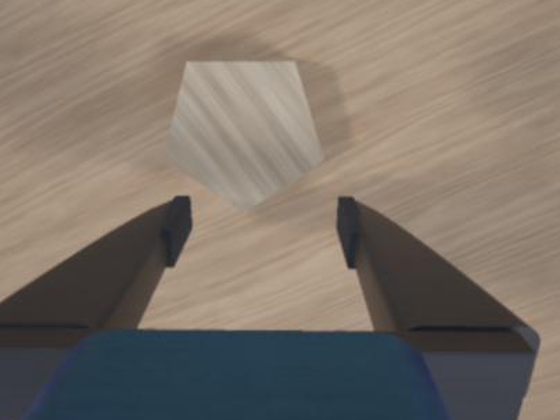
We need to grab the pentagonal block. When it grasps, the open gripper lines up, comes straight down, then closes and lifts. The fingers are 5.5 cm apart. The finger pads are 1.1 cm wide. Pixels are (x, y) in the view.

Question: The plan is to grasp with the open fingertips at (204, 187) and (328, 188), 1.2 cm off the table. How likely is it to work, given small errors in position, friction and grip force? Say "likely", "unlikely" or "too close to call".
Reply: unlikely
